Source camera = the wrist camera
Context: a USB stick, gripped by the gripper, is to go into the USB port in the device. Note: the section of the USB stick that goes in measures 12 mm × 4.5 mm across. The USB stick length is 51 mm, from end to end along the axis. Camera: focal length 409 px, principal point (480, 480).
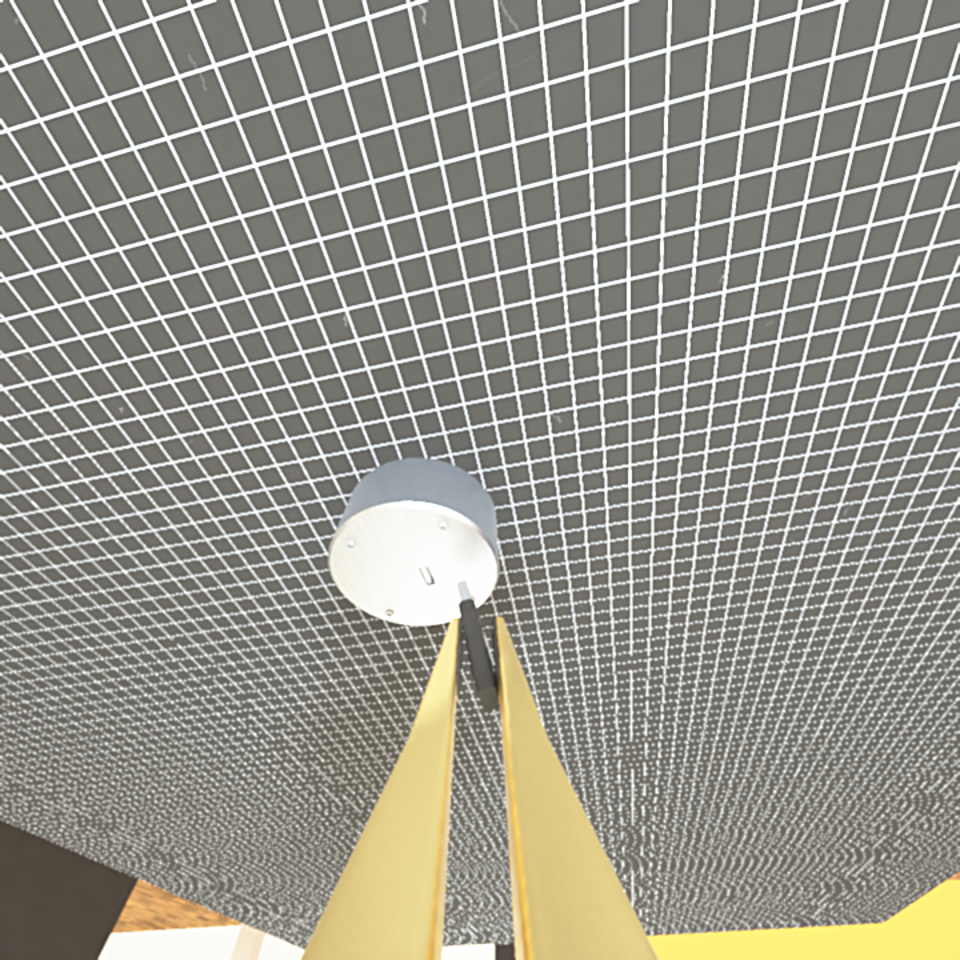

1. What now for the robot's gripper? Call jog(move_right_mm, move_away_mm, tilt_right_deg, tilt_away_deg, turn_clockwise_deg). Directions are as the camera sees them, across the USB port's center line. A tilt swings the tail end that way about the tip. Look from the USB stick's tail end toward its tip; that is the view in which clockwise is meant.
jog(-16.5, 2.8, -11, 5, -3)
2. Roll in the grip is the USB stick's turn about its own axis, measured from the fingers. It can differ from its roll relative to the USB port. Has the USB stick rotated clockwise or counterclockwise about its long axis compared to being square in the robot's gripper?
counterclockwise
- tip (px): (463, 589)
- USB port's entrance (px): (427, 576)
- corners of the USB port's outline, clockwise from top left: (418, 568), (428, 566), (436, 584), (426, 586)
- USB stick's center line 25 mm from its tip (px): (474, 636)
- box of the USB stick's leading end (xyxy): [455, 578, 471, 600]
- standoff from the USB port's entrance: 9 mm
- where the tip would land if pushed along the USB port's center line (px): (464, 574)
